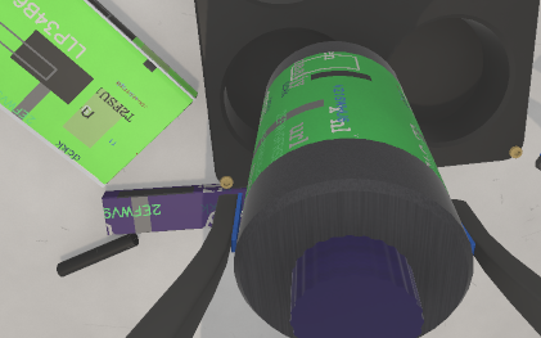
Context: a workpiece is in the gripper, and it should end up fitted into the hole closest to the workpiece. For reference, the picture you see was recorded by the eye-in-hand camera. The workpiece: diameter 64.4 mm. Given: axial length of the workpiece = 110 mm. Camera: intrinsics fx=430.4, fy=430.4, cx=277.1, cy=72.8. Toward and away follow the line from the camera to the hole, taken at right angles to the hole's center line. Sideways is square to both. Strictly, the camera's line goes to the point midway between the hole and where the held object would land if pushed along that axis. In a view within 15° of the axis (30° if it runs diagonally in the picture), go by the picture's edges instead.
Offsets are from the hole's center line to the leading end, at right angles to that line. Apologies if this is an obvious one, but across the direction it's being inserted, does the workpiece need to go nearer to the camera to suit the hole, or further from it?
nearer
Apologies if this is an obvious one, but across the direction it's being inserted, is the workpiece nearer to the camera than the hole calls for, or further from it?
further
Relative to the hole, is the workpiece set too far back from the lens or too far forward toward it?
Too far back from the lens, 7.7 mm.
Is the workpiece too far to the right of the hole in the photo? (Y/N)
Y
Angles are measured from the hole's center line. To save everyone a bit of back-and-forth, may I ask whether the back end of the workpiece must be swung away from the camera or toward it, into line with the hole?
Toward
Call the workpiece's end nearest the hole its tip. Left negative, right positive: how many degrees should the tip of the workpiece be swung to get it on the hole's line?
-11°
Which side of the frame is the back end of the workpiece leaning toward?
Left
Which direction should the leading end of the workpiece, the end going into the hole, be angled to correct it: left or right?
left
